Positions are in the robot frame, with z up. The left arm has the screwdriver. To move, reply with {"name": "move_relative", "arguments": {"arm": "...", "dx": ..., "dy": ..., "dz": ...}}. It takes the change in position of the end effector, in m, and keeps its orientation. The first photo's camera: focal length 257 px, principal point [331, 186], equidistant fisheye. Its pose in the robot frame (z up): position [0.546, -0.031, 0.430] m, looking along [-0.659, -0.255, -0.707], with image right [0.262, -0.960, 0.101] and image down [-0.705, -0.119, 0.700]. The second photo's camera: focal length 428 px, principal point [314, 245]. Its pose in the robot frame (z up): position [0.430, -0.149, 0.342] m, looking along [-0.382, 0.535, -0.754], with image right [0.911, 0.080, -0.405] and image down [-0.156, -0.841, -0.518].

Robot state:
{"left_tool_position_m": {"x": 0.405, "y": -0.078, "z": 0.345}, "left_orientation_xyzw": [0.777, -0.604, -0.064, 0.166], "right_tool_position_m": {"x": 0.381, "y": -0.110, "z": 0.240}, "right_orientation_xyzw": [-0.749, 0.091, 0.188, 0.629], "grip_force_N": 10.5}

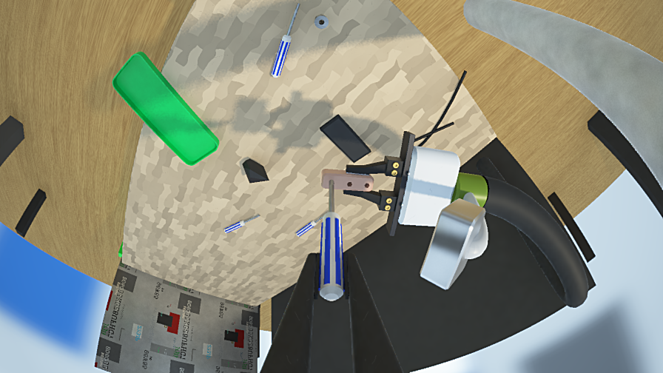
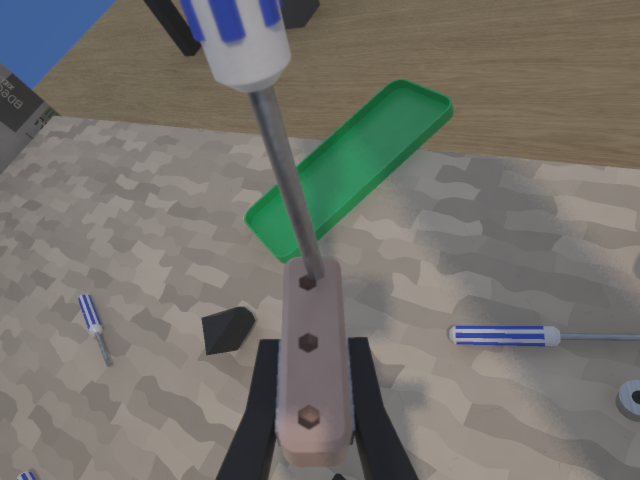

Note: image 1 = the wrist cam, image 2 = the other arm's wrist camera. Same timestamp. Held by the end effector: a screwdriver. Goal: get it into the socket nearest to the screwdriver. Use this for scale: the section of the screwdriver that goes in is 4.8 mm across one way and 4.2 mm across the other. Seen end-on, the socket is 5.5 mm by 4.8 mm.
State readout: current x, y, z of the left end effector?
{"x": 0.405, "y": -0.078, "z": 0.345}
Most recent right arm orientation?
[-0.749, 0.091, 0.188, 0.629]
